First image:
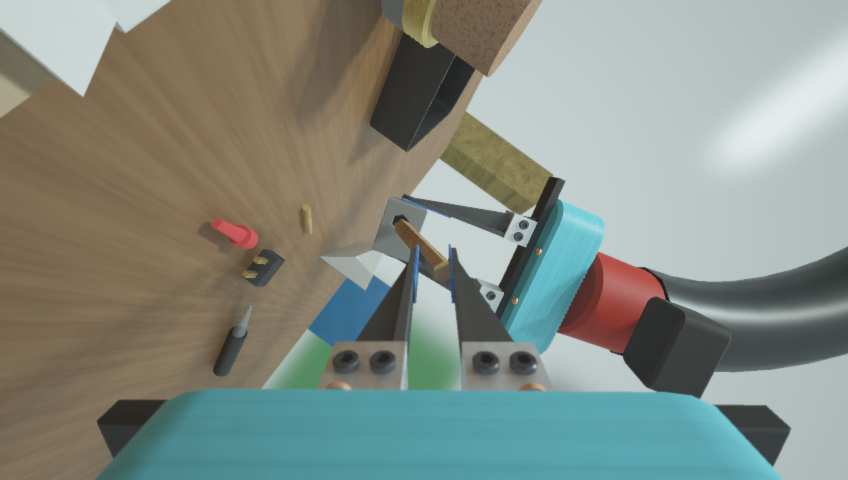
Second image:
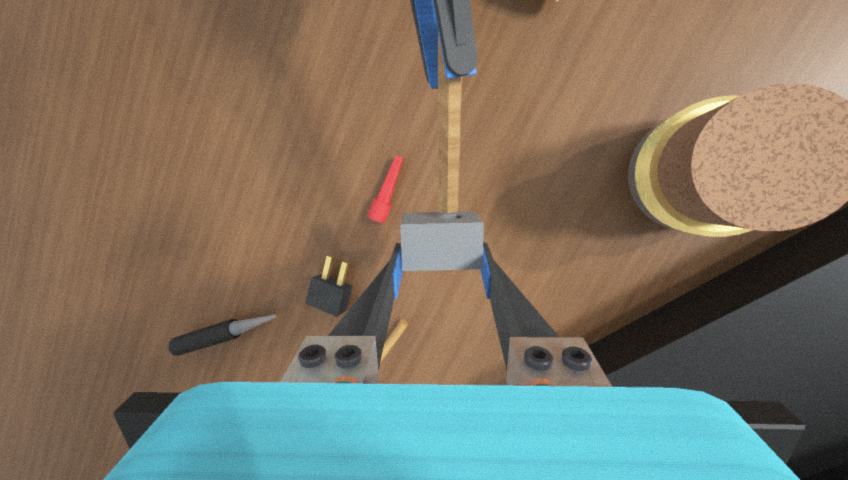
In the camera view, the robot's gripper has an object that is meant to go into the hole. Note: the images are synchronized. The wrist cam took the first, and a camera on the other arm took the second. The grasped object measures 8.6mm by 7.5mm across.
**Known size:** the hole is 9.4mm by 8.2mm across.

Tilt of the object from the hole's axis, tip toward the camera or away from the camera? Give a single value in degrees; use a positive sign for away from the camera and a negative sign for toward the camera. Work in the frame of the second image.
15
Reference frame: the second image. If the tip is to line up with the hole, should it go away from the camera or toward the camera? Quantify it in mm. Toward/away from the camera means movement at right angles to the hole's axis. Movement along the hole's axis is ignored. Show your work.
Tip at (448, 208), hole at (451, 216)
Gap along the axis ≈ 3.4 mm
Pushed straight in, it lands at (448, 217)
Its miss has a component of 0.8 px toward the camera
Scale that way ≈ 0.52 px/mm
Offset = 0.8 / 0.52 = 1.5 mm
Answer: 1.5 mm away
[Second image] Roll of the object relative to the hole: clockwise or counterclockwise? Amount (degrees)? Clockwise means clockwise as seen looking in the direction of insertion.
21 degrees counterclockwise
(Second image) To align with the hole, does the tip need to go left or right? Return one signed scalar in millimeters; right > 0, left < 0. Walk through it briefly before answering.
Tip at (448, 208), hole at (451, 216)
Gap along the axis ≈ 3.4 mm
Pushed straight in, it lands at (448, 217)
Its miss has a component of 2.8 px left
Scale that way ≈ 2.5 px/mm
Offset = 2.8 / 2.5 = 1.1 mm
Answer: 1.1
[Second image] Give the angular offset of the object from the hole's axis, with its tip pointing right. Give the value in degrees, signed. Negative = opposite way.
-1
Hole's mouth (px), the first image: (400, 222)
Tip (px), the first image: (401, 226)
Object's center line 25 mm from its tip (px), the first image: (413, 239)
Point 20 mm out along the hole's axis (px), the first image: (399, 229)
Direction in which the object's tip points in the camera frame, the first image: [-0.29, -0.28, 0.92]
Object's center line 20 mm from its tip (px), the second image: (449, 159)
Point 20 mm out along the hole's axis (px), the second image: (451, 165)
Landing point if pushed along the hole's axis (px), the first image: (401, 225)
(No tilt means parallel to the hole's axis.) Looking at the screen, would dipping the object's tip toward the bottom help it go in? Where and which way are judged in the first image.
Yes
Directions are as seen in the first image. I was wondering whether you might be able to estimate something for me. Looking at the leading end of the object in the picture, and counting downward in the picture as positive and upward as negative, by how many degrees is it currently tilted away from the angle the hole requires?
-5°
